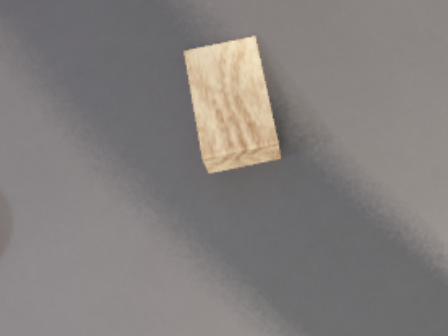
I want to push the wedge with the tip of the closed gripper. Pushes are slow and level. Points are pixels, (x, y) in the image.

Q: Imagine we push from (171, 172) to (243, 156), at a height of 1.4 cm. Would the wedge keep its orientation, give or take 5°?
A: No
